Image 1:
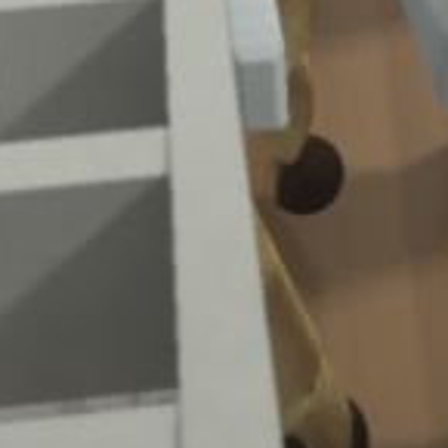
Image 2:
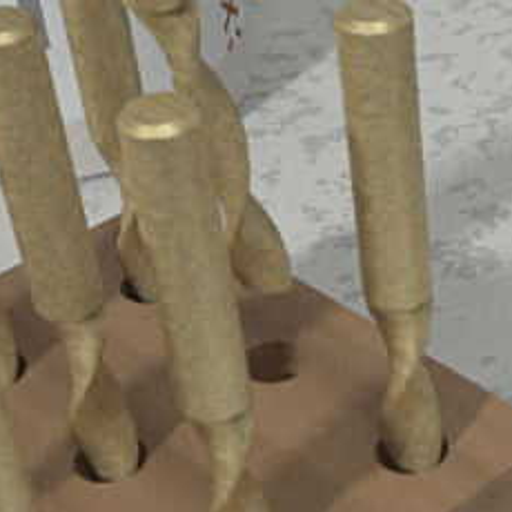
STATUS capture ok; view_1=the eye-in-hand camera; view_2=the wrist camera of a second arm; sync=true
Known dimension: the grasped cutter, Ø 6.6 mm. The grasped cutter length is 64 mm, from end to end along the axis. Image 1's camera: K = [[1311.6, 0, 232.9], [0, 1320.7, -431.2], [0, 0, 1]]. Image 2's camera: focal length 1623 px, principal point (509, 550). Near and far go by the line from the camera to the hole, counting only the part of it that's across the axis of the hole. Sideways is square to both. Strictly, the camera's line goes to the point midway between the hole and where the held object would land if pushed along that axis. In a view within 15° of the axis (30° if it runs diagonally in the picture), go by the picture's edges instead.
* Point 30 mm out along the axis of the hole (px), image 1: (237, 11)
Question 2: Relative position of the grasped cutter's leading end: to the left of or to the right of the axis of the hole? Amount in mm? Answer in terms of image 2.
0 mm
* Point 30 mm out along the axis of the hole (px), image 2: (235, 114)
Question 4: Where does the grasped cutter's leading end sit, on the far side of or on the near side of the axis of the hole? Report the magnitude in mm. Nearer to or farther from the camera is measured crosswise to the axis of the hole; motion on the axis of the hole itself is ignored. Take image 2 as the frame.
Far side, 1 mm
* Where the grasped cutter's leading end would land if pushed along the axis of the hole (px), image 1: (297, 178)
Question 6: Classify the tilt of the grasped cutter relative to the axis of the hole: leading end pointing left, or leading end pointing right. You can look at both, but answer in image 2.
Right
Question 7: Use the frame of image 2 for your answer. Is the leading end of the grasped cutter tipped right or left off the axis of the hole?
Right
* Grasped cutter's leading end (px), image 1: (277, 130)
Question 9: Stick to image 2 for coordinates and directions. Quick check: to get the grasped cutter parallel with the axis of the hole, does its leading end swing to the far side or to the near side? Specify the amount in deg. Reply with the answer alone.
Near side, 7°
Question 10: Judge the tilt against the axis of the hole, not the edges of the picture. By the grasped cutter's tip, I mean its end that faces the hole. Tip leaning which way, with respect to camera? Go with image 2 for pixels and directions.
Away from the camera.
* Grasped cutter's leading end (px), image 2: (265, 282)
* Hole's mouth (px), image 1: (304, 173)
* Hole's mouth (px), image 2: (274, 361)
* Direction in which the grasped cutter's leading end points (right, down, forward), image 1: [0.02, 0.76, 0.64]
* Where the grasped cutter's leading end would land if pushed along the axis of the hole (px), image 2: (277, 357)
